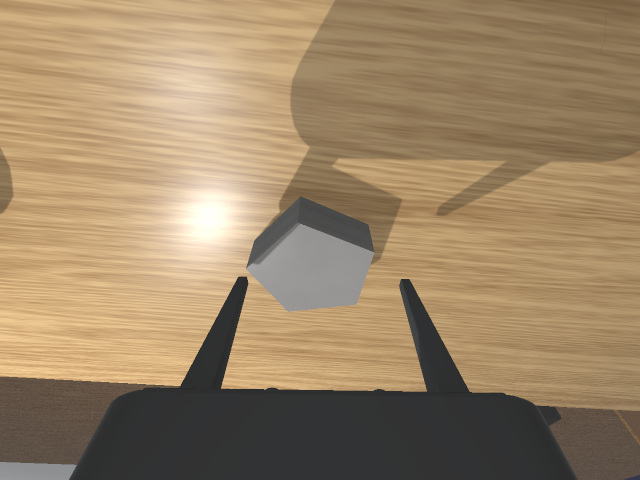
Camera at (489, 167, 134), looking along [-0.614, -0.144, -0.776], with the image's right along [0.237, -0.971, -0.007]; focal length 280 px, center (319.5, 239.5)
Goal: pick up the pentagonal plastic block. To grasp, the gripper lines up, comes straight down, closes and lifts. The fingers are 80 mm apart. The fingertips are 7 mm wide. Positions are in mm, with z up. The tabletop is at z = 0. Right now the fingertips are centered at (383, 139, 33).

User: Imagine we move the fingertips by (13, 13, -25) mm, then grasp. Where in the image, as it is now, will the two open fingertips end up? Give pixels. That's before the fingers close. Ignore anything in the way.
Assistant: (234, 227) and (378, 229)

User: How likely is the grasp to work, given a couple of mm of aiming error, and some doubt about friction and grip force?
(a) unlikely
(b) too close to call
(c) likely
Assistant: b

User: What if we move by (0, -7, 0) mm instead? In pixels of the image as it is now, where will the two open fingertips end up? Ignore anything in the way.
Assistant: (261, 282) and (412, 284)

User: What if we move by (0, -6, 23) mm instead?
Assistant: (251, 319) and (423, 321)

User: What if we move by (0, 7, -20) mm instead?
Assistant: (242, 252) and (381, 254)

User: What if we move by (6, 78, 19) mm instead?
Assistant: (50, 272) and (242, 275)

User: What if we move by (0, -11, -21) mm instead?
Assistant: (273, 257) and (409, 259)

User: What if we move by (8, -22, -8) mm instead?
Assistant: (293, 265) and (441, 267)

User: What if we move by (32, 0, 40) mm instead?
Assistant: (230, 304) and (463, 308)

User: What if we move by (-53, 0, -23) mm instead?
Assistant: (248, 305) and (362, 307)
